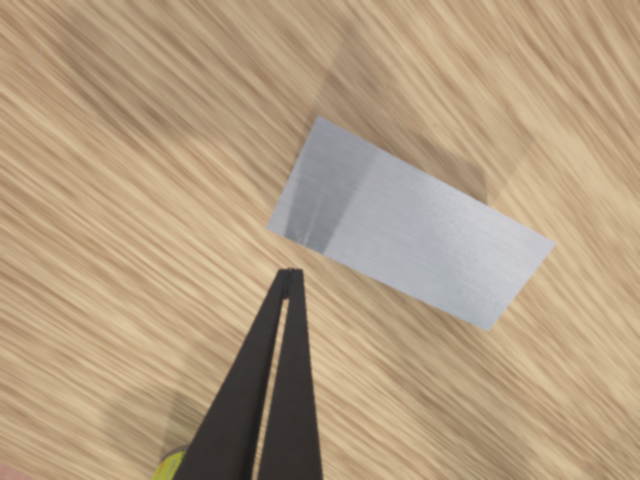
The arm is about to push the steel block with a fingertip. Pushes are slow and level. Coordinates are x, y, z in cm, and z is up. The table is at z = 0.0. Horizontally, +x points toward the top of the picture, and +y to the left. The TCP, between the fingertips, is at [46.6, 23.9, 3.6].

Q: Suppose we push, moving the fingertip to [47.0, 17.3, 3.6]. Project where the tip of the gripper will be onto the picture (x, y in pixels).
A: [451, 262]

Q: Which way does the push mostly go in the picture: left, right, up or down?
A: right

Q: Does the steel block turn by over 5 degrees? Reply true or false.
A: true

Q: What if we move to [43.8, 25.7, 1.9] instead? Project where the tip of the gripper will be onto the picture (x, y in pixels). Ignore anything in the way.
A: [258, 311]

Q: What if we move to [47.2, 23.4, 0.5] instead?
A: [305, 236]

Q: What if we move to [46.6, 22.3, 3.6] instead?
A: [330, 271]

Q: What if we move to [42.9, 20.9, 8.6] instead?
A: [381, 454]

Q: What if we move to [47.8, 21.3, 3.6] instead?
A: [355, 244]

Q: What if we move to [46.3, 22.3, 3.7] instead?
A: [330, 280]
